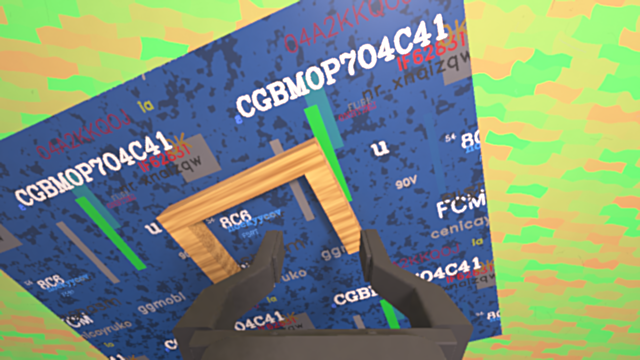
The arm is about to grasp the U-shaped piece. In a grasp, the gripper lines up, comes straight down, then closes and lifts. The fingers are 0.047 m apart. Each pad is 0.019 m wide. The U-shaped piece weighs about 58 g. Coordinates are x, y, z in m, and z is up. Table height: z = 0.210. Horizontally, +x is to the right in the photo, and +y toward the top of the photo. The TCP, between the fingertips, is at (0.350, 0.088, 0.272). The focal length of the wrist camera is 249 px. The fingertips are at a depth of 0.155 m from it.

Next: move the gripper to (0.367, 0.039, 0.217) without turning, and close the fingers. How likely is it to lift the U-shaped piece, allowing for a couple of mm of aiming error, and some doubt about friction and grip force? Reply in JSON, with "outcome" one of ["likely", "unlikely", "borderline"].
{"outcome": "borderline"}
